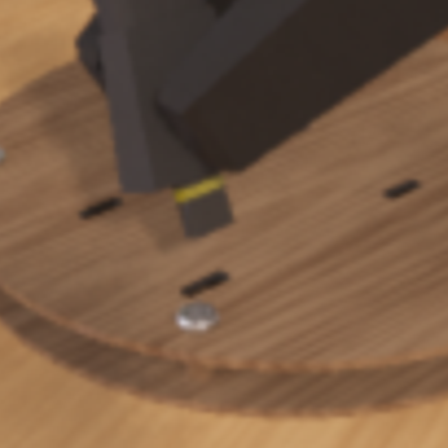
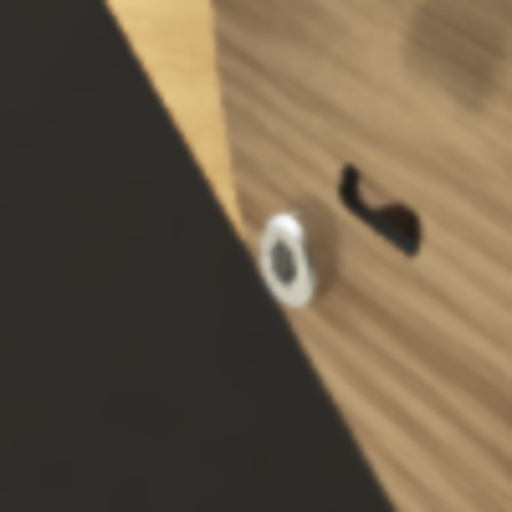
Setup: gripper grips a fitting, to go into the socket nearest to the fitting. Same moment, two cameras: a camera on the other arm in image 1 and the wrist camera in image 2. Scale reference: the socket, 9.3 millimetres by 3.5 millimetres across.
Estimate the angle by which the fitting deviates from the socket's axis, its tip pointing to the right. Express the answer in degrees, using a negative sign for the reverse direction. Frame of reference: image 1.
12
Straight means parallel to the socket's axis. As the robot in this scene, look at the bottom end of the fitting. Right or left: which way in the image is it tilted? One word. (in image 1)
right
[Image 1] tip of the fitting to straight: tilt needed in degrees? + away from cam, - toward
+20°
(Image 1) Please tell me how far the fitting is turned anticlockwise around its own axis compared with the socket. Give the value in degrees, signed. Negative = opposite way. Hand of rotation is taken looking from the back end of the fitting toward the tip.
1
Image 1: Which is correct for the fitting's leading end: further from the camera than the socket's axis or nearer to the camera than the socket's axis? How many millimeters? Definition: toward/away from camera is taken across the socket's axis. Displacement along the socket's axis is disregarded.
nearer, 3.7 mm
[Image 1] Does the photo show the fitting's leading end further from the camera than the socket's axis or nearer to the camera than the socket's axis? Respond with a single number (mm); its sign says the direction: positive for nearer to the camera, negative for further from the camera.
3.7
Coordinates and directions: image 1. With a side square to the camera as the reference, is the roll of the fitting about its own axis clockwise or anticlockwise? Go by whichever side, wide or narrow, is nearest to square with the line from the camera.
anticlockwise
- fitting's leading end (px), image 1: (210, 231)
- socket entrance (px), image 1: (205, 283)
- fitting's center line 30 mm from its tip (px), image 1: (161, 42)
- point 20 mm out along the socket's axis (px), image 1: (200, 177)
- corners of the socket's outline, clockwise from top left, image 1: (176, 290), (220, 268), (234, 277), (189, 299)
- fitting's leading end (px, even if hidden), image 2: (210, 284)
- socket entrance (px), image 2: (379, 210)
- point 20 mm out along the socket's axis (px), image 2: (129, 264)
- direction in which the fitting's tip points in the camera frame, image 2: [0.78, 0.23, 0.59]
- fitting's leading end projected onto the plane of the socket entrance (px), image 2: (362, 250)
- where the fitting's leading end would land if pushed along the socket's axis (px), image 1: (213, 297)
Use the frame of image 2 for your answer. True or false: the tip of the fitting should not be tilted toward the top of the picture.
False
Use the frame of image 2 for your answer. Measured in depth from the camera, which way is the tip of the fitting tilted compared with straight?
Away from the camera
